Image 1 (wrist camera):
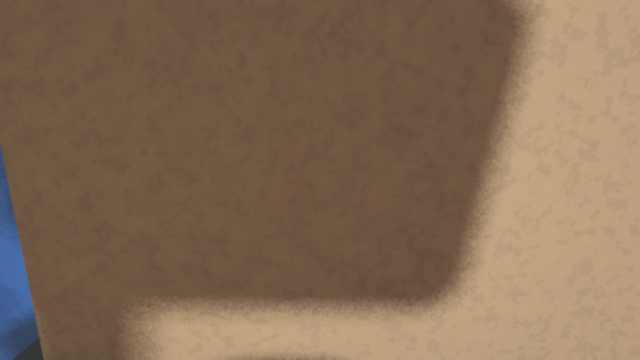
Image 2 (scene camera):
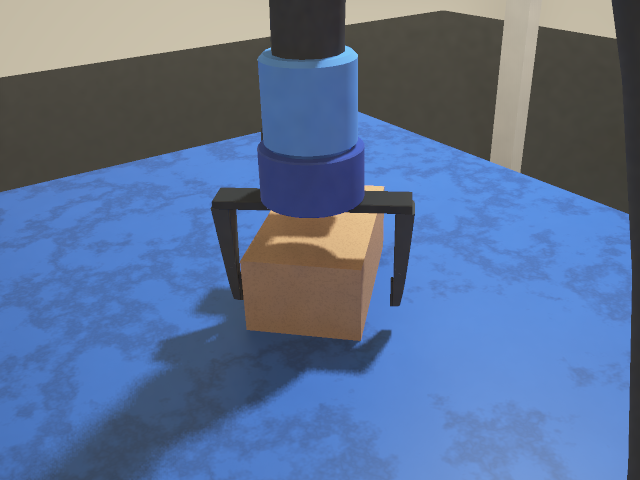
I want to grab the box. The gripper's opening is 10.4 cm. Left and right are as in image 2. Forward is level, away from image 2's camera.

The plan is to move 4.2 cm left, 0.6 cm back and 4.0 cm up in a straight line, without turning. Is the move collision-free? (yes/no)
no
